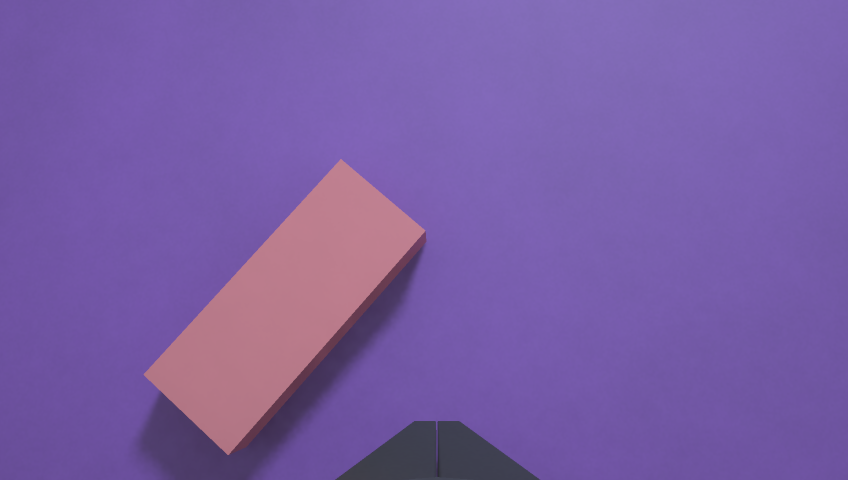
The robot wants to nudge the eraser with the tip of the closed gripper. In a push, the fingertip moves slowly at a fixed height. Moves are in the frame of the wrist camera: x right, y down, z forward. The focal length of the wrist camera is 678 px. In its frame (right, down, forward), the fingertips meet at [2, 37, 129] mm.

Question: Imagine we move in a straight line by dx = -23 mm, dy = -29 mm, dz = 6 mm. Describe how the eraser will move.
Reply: It slides, and turns counterclockwise by about 20° (seen from above).
